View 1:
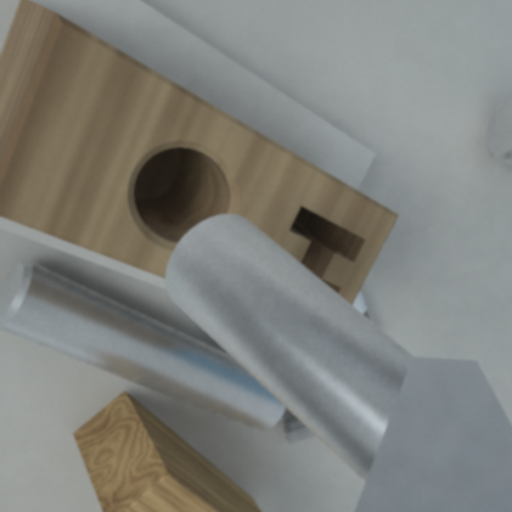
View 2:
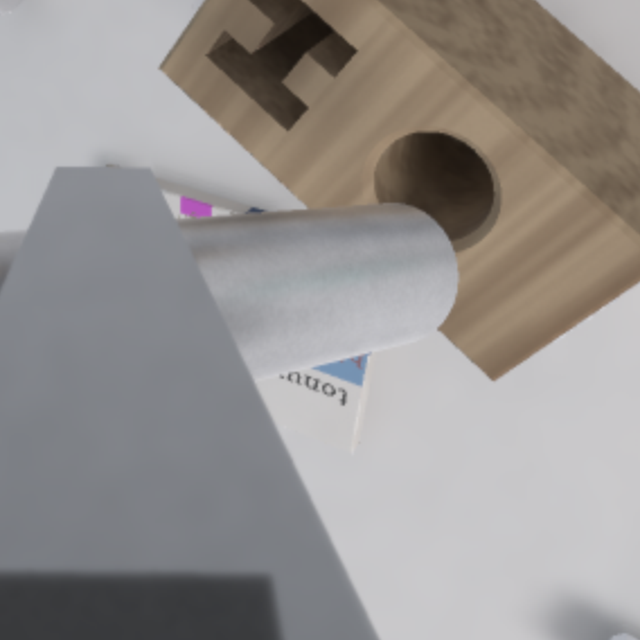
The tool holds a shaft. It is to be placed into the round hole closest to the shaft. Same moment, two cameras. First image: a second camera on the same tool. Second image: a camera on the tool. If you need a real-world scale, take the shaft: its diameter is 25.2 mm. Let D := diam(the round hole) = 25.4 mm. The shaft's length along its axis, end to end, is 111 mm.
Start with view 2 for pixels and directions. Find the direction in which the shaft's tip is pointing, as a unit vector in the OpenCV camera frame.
[0.73, -0.08, 0.67]

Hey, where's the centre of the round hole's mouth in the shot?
(429, 191)

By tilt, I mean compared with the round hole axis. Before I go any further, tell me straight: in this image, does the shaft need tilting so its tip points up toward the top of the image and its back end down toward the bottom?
Yes

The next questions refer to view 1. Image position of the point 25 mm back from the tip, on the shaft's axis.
(280, 322)

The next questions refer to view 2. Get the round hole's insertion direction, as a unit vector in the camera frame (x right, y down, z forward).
[0.55, -0.45, 0.71]

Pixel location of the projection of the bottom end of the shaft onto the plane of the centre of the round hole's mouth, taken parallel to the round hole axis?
(462, 187)

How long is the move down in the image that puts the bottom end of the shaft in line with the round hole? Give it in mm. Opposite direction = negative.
2.9

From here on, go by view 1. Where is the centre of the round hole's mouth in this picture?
(186, 199)

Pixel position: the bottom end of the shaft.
(210, 259)

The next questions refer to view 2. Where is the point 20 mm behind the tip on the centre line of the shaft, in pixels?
(332, 283)

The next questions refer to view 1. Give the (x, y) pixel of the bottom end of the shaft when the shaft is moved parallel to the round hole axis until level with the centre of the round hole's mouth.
(163, 212)

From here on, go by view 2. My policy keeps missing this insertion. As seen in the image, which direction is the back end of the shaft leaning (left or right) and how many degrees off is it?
Left, 16 degrees

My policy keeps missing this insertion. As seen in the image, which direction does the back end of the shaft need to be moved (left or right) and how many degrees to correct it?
Right, 16 degrees

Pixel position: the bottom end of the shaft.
(398, 272)
